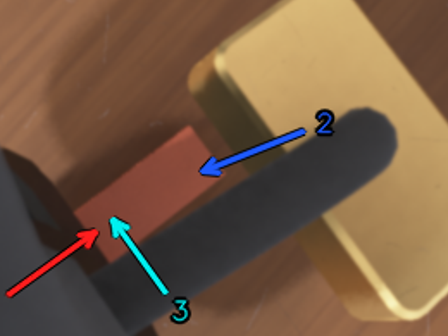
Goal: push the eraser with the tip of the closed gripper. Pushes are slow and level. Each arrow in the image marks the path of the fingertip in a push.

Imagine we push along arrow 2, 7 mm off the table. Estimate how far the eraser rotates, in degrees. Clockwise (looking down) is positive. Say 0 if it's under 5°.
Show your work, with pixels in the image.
The push goes from [302, 131] to [203, 171].
In the image, it goes mostly left.
The center of mass is at [147, 194].
The push's line passes through the center of mass.
Pushing left, through the center of mass, slides it with almost no turn.
Answer: 0
